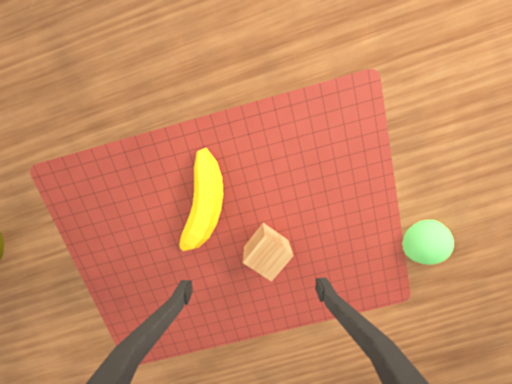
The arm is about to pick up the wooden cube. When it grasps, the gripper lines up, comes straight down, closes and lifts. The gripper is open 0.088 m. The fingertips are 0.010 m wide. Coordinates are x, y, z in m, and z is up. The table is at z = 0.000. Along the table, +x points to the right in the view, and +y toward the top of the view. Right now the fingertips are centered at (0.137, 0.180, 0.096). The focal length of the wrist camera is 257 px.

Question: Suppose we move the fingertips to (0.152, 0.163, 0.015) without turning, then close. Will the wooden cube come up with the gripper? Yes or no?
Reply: Yes

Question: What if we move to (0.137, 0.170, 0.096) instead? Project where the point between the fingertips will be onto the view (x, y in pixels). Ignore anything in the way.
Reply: (254, 296)

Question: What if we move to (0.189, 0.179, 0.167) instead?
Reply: (371, 378)

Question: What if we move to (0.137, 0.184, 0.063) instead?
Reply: (253, 256)

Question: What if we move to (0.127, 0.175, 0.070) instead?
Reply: (242, 271)
